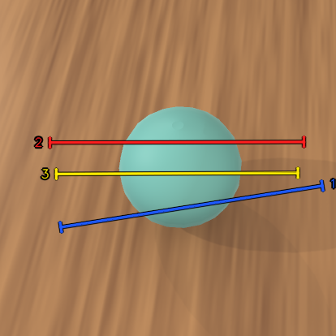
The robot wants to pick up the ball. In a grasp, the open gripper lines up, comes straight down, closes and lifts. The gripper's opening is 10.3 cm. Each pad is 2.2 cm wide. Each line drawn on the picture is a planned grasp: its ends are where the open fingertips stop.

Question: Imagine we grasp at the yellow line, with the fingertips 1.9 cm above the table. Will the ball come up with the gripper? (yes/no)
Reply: yes
